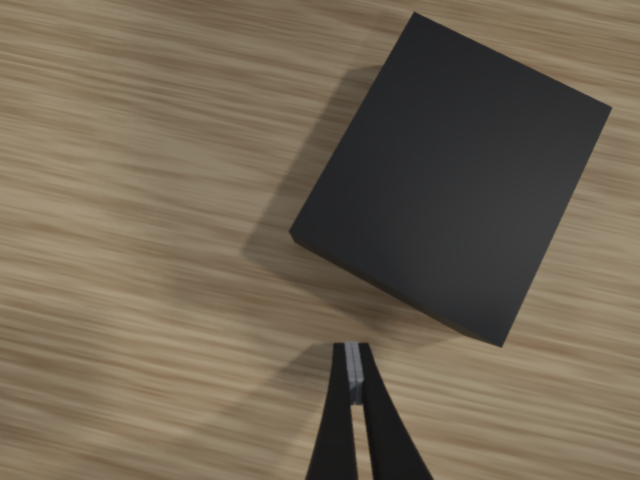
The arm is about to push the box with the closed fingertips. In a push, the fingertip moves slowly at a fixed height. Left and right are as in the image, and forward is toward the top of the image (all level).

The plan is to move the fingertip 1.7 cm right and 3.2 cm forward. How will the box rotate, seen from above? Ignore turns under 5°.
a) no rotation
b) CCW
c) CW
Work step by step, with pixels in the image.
The push goes from (350, 352) to (399, 254).
In the image, it goes mostly up.
The center of mass is at (440, 180). Projected to the push's height, it's at (434, 186).
The push's line passes through the center of mass.
Pushing up, through the center of mass, slides it with almost no turn.
Answer: a

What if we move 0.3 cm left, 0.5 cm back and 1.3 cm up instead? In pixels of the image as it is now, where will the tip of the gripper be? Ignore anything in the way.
(343, 380)
